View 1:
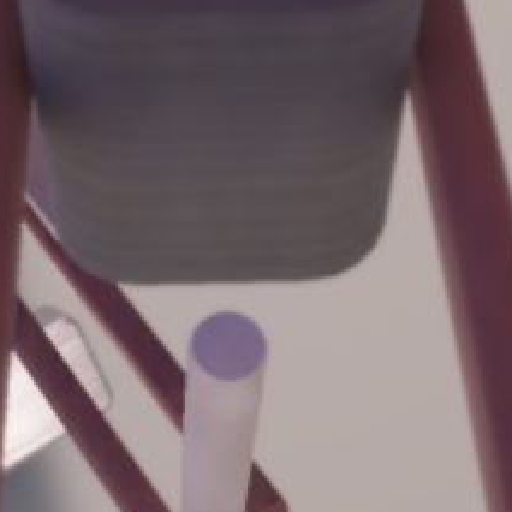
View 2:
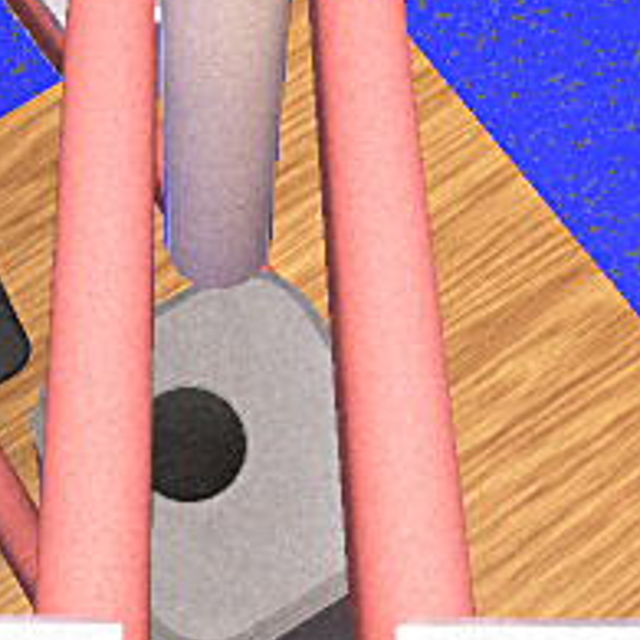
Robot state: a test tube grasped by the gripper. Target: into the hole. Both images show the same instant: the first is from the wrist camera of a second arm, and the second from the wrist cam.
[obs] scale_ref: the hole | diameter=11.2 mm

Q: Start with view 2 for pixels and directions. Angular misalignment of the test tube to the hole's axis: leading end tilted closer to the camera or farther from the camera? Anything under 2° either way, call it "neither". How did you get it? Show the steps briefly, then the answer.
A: Leading end at (217, 241)
30 mm back along its center line: (222, 88)
If it were straight, that would be at (226, 71)
The difference has a component of 16.9 px closer to the camera
At about 11.98 px/mm, that's 16.9 / 11.98 = 1.4 mm
Its tail end leans asin(1.4 / 30) = 3° that way, so its leading end points farther from the camera
Final answer: Farther
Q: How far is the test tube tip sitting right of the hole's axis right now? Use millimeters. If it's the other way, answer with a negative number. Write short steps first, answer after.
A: Leading end at (217, 241), hole at (188, 442)
Gap along the axis ≈ 36.3 mm
Pushed straight in, it lands at (209, 398)
Its miss has a component of 18.9 px right
Scale that way ≈ 10.24 px/mm
Offset = 18.9 / 10.24 = 1.8 mm
Final answer: +1.8
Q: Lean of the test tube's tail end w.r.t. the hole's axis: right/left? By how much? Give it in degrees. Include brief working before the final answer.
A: Leading end at (217, 241)
30 mm back along its center line: (222, 88)
If it were straight, that would be at (226, 71)
The difference has a component of 3.4 px left
At about 13.41 px/mm, that's 3.4 / 13.41 = 0.3 mm
Its tail end leans asin(0.3 / 30) = 1° that way, so its leading end points right
Final answer: Left, 1°
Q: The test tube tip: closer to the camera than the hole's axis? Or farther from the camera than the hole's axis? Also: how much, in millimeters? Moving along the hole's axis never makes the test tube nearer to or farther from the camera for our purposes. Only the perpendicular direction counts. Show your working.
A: Leading end at (217, 241), hole at (188, 442)
Gap along the axis ≈ 36.3 mm
Pushed straight in, it lands at (209, 398)
Its miss has a component of 45.5 px farther from the camera
Scale that way ≈ 10.12 px/mm
Offset = 45.5 / 10.12 = 4.5 mm
Final answer: Farther, 4.5 mm
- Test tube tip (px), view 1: (228, 345)
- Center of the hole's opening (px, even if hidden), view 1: (187, 158)
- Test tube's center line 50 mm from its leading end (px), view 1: (213, 491)
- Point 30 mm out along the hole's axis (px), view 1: (191, 299)
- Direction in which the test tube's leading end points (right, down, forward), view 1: [0.01, -0.62, -0.78]
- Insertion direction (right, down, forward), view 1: [-0.02, -0.65, -0.76]
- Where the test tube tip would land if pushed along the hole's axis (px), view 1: (230, 182)
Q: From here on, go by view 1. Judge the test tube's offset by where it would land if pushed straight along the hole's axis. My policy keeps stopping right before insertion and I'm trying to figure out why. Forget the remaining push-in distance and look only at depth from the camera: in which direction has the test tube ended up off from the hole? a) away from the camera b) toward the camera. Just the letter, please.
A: b
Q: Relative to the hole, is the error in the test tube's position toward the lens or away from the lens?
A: Toward the lens
